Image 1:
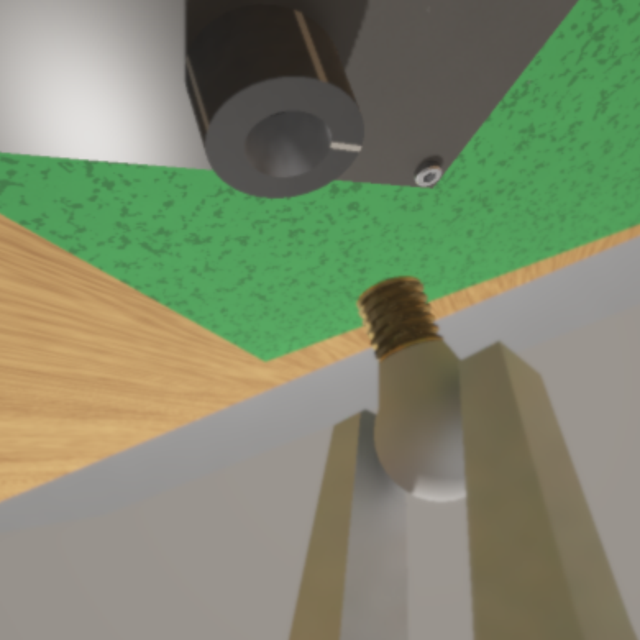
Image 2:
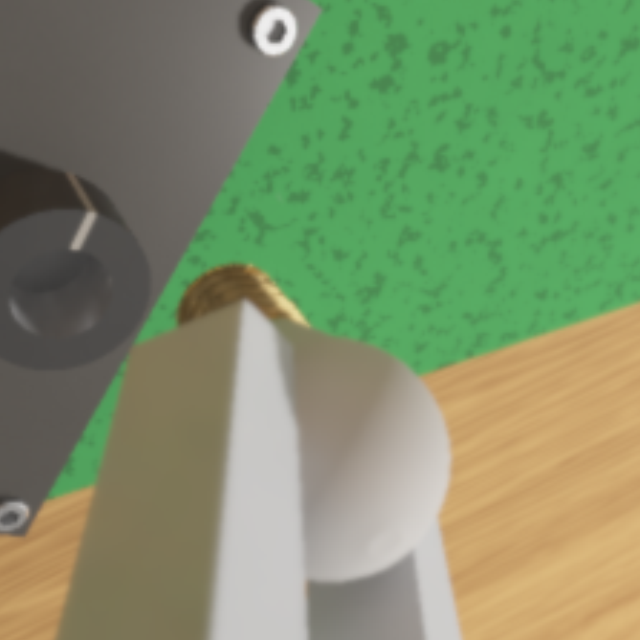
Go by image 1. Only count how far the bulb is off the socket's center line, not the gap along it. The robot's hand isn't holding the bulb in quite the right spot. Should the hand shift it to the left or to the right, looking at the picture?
It should shift it to the left.
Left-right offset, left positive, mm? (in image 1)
-7.1 mm
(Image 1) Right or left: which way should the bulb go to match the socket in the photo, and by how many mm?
Left, 7.1 mm
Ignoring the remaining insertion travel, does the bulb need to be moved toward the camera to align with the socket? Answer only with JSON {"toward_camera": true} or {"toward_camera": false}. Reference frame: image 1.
{"toward_camera": true}
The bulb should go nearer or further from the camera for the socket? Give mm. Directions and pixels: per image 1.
Nearer, 14.1 mm.
